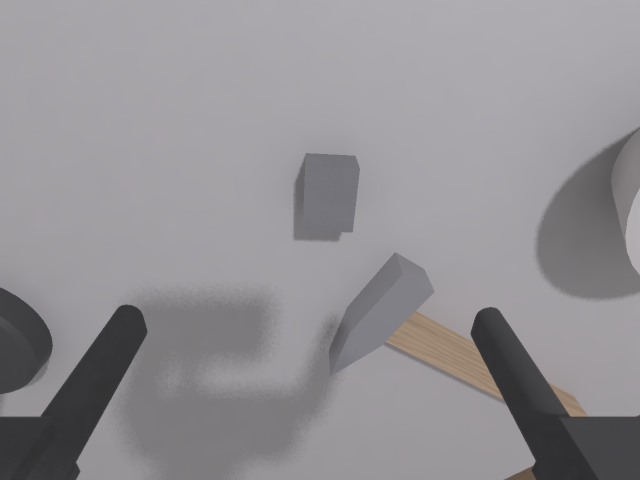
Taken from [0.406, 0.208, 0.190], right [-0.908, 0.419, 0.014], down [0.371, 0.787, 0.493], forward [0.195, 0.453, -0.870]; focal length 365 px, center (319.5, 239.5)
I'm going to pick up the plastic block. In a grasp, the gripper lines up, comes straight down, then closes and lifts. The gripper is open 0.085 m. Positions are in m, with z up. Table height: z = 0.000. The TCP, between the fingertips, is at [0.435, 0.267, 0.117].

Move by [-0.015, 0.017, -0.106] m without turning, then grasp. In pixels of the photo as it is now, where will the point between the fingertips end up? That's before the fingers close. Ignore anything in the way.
[352, 196]

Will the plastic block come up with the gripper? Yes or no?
Yes
